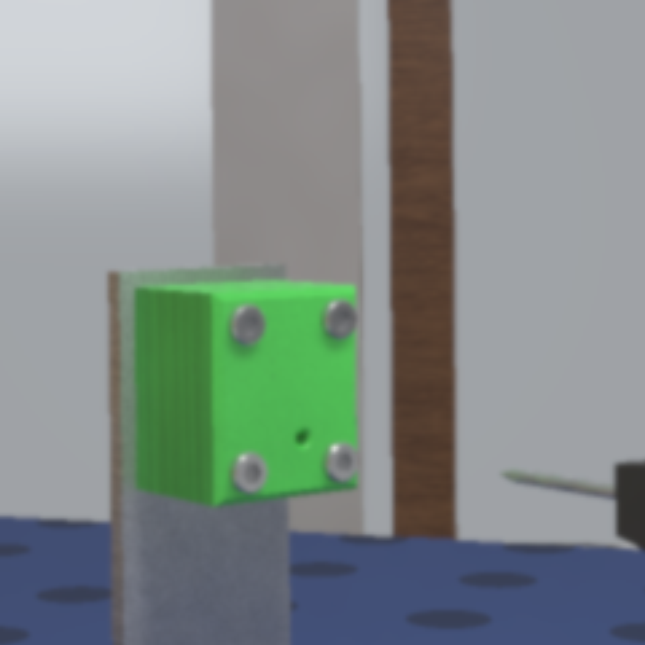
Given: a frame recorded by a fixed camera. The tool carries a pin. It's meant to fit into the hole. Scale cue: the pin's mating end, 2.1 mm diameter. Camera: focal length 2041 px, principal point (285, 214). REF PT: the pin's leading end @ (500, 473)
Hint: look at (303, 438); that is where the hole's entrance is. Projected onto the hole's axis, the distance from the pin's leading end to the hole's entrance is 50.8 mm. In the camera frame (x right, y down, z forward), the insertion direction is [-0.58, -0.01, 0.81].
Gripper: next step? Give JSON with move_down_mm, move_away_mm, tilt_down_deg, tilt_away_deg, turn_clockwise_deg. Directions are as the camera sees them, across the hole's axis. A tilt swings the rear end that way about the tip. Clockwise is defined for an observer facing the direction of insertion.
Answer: {"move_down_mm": -0.2, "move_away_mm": 0.1, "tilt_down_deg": 0, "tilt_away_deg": 0, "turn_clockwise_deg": 0}
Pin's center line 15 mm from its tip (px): (569, 484)
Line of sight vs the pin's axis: 42 degrees
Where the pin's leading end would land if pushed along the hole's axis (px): (302, 439)
